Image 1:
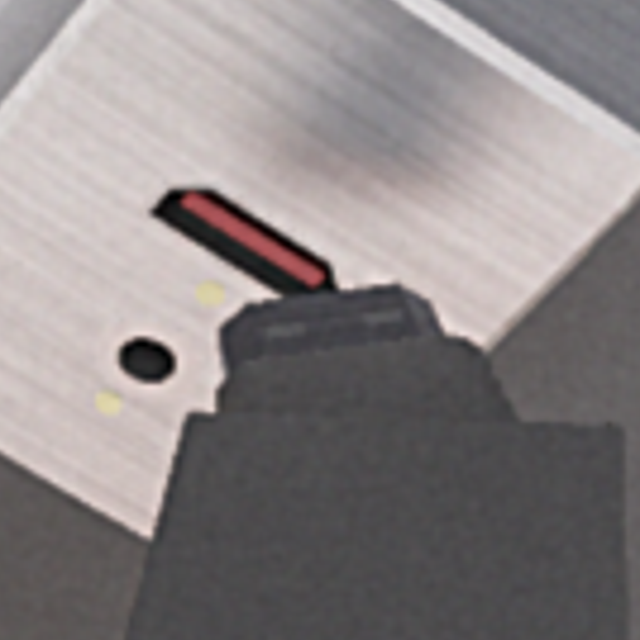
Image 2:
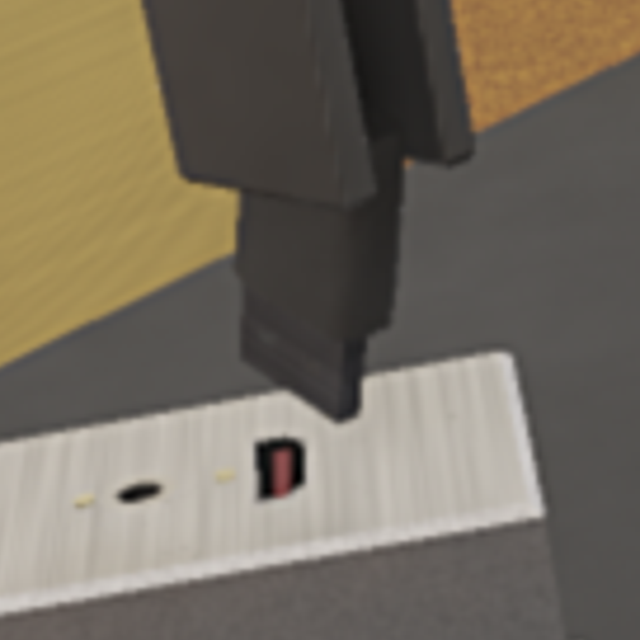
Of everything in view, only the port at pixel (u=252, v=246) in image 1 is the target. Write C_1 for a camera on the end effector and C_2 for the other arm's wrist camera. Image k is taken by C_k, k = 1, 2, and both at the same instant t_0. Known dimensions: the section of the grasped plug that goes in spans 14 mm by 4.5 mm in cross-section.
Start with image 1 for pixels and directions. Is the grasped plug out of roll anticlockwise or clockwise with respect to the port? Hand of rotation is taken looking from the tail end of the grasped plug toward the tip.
Anticlockwise

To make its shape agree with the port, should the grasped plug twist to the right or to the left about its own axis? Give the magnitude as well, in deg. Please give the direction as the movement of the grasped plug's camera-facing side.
38° right

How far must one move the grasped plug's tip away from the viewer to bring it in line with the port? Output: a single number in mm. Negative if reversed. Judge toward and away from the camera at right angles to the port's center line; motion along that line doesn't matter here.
+2

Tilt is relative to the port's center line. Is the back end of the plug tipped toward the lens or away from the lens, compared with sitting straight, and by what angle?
Toward the lens, 9°

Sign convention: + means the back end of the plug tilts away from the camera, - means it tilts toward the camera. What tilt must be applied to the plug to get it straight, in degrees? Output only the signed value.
+9

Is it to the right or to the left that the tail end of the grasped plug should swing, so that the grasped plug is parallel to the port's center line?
Left

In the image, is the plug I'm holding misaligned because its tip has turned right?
No

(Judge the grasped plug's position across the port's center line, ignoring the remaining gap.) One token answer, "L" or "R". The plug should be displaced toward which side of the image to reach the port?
L

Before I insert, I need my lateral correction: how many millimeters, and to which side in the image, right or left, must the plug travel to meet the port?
5 mm, left

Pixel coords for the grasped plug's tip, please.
[323, 319]

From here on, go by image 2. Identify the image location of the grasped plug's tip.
[306, 386]

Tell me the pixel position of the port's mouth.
[280, 467]

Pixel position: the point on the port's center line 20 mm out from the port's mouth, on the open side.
[237, 267]

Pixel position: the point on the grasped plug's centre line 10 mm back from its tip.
[313, 289]

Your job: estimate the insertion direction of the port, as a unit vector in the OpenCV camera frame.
[0.19, 0.88, 0.44]

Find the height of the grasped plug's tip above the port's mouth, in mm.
9

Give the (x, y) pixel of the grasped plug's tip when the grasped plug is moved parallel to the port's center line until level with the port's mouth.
[325, 476]

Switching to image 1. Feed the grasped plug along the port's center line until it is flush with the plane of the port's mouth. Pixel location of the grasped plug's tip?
[335, 239]
